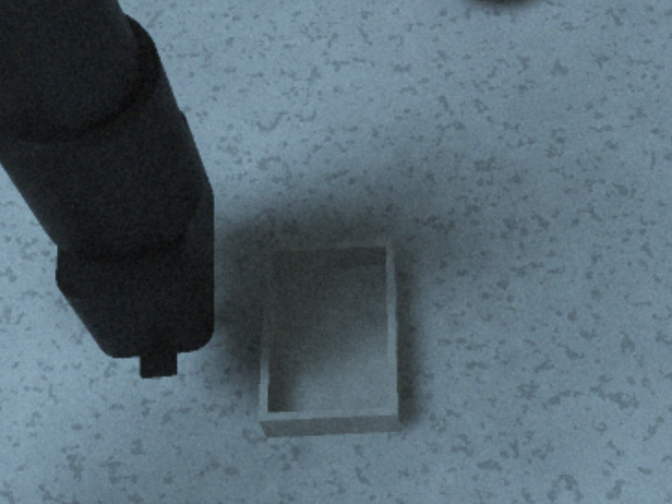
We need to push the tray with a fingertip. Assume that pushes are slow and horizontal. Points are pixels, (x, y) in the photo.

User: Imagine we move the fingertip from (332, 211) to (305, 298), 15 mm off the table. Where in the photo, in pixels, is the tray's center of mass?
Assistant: (331, 339)

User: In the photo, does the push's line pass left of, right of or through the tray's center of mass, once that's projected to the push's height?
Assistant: Left of it

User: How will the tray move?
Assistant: It slides, and turns counterclockwise by about 10° (seen from above).
